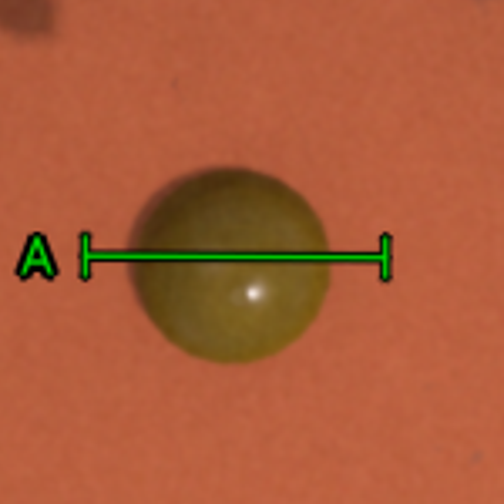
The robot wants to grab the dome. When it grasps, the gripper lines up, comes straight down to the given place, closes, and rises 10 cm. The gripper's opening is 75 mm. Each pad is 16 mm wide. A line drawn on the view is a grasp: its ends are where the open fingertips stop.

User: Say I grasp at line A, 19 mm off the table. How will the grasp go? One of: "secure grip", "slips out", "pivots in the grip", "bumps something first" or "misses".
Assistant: slips out
